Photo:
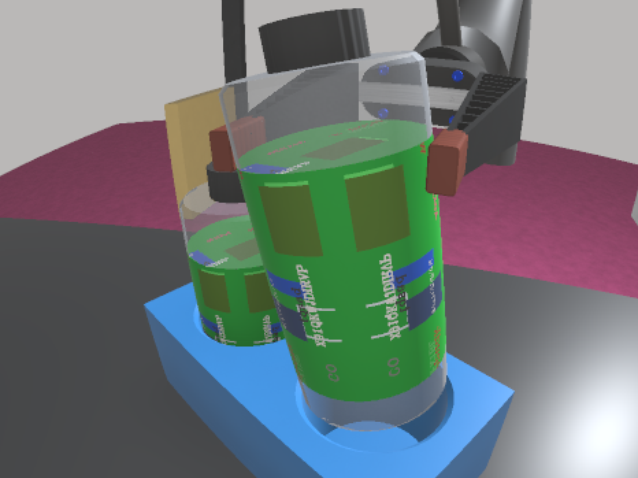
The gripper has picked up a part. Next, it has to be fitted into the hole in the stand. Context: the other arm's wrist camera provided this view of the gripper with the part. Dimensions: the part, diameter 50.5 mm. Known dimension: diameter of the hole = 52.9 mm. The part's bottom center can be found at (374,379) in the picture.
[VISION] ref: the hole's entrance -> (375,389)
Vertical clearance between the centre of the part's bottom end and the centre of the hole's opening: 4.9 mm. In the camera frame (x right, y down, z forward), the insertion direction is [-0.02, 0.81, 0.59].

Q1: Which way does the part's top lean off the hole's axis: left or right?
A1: left
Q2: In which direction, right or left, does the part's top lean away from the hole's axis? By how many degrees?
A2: 10 degrees left
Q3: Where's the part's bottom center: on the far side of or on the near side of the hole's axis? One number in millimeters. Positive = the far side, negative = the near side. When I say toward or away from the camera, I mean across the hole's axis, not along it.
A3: +0.1
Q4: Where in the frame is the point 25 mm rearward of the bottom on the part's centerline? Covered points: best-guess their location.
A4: (364,321)
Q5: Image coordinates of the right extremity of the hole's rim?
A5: (448,393)
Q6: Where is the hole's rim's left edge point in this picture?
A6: (302,384)
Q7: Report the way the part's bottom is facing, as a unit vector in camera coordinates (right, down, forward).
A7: [0.15, 0.81, 0.57]
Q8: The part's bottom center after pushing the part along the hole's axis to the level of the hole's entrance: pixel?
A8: (373,389)
